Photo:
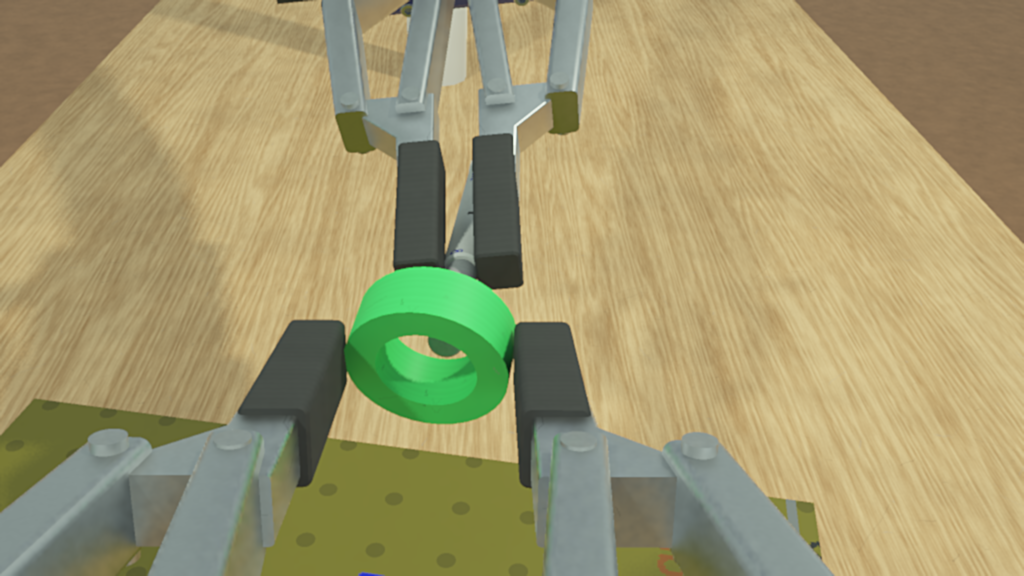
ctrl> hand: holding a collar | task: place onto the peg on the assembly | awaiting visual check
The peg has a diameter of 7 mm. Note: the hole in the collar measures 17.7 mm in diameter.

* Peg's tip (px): (445, 342)
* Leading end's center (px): (438, 325)
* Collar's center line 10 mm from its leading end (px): (427, 366)
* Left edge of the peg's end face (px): (430, 339)
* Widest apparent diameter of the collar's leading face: 160 px
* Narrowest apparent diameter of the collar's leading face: 108 px
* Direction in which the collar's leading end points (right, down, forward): [0.14, -0.69, 0.71]
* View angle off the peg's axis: 27.8°
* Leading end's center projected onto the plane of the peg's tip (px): (443, 306)
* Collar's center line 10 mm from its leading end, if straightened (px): (431, 351)

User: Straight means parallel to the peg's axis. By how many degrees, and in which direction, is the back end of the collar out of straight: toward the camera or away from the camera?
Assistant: 20.6°, away from the camera

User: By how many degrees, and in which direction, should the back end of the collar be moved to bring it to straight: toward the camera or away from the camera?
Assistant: 20.6°, toward the camera

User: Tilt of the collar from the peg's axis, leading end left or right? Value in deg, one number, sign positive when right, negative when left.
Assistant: 0.8

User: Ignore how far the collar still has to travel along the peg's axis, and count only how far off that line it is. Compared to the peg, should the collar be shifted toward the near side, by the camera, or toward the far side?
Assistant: Toward the far side, 7 mm.

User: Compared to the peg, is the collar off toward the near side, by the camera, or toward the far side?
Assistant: Toward the near side, 7 mm.
